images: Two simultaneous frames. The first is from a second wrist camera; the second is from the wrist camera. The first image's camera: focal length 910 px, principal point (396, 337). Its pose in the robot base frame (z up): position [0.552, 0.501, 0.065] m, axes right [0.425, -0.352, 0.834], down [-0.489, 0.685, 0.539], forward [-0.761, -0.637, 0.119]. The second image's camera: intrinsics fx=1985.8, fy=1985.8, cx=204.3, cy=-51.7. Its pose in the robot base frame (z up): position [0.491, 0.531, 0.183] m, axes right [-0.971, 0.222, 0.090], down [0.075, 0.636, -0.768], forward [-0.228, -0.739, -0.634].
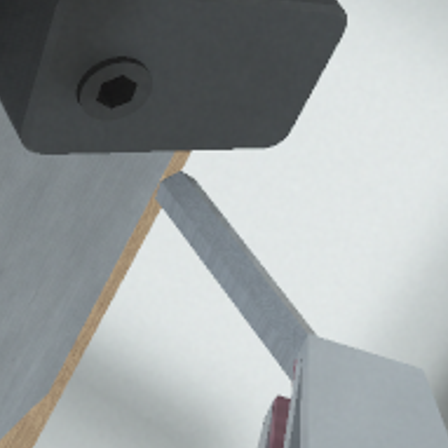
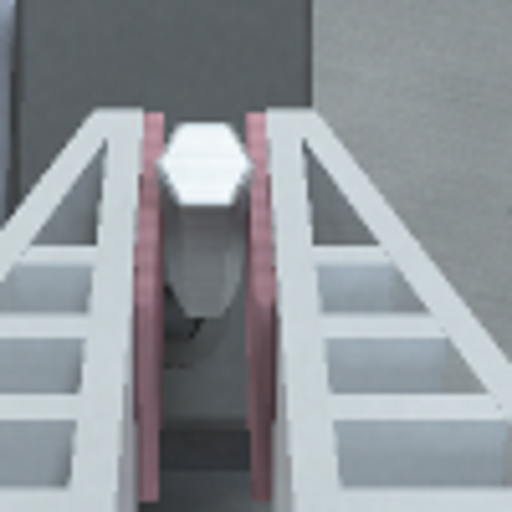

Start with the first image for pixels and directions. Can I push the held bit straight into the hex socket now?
No. Tilt the held bit's rear end 5.8° left and 3.4° farther from the camera, pivoting on its tip. Shift the held bit 0.0014 m closer to the camera. Then slide it straight in.
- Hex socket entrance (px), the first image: (117, 92)
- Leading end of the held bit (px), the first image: (173, 186)
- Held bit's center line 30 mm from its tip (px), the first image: (288, 337)
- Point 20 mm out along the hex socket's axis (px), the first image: (174, 192)
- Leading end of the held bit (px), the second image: (204, 287)
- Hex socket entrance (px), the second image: (176, 311)
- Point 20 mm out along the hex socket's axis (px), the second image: (197, 297)
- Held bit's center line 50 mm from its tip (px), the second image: (204, 198)
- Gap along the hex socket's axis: 0.0181 m
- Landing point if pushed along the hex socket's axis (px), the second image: (185, 301)
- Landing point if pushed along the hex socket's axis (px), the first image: (121, 97)
